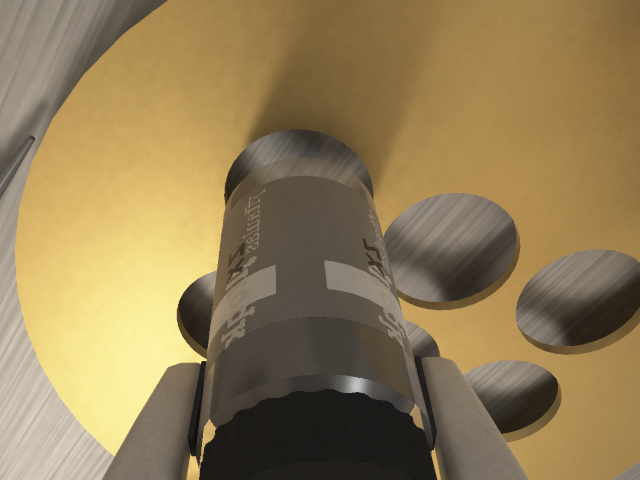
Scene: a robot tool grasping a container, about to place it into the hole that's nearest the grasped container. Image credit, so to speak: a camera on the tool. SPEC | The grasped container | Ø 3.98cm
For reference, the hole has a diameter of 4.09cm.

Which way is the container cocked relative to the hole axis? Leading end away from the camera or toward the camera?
Toward
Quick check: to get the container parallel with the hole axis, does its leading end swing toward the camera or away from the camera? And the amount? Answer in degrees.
Away, 3°
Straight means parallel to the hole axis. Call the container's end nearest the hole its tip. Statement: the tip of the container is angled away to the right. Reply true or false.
false
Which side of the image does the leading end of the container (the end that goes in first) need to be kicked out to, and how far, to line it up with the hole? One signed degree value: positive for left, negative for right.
-4°
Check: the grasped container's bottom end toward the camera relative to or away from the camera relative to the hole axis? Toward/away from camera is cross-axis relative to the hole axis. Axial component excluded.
Away
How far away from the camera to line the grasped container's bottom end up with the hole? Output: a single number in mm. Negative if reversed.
-1
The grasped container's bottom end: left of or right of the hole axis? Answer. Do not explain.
Right
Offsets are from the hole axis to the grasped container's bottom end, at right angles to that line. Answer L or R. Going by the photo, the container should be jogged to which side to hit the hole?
L
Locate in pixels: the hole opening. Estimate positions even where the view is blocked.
(298, 199)
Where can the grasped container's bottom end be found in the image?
(300, 221)
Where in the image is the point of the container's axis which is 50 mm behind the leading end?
(309, 363)
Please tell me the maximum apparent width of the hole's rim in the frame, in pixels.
149 px
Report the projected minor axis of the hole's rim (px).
130 px
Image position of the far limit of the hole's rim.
(295, 260)
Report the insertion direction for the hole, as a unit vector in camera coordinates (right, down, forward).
[0.00, -0.53, 0.84]
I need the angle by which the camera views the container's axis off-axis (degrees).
34°
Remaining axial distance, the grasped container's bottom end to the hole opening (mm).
10 mm
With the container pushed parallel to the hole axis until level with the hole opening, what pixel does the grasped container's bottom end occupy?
(301, 203)
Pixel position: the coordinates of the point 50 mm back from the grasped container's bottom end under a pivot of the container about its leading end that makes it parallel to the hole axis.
(293, 353)
